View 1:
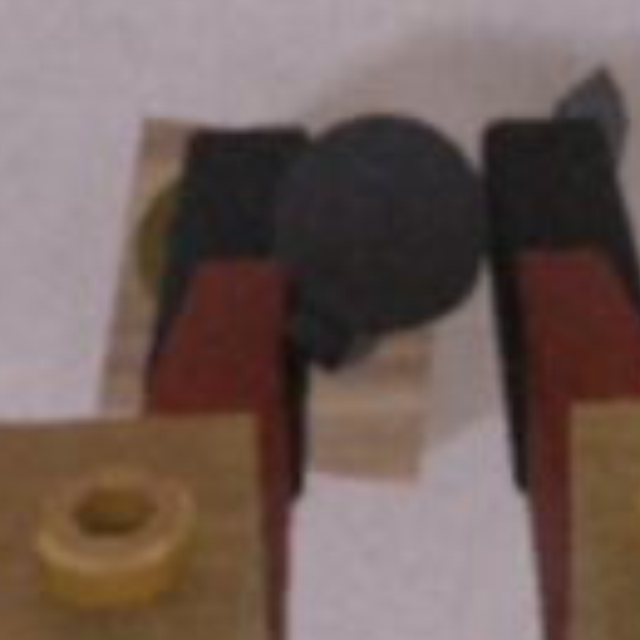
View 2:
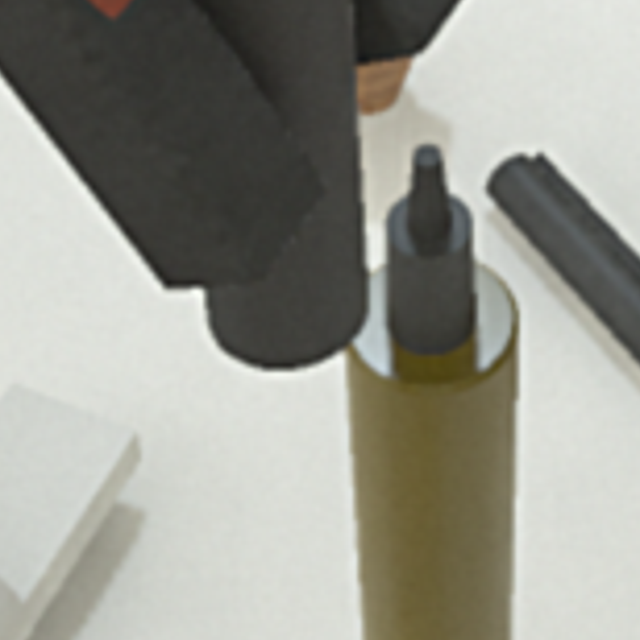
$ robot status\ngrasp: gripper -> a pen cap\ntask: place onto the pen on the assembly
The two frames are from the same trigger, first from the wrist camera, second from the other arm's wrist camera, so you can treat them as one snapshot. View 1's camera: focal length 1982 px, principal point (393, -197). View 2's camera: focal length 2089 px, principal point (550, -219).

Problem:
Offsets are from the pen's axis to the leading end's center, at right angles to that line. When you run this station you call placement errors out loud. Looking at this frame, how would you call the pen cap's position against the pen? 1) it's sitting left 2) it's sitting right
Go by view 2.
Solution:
1

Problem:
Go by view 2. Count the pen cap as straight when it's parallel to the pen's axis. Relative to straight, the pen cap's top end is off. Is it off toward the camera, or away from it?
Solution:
away

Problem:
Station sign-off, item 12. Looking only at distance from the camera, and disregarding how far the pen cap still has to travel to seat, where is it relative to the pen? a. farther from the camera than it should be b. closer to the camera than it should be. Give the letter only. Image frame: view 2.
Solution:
b

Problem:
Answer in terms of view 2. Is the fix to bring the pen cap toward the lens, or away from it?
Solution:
Away from the lens, 13 mm.
